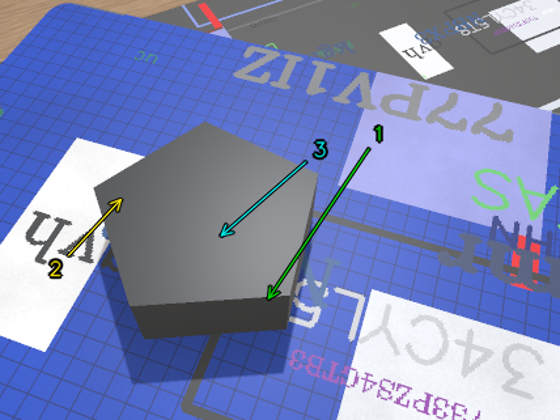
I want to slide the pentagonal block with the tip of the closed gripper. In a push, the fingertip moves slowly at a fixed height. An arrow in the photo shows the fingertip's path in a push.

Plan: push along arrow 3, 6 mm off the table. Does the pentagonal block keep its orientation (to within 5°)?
Yes.
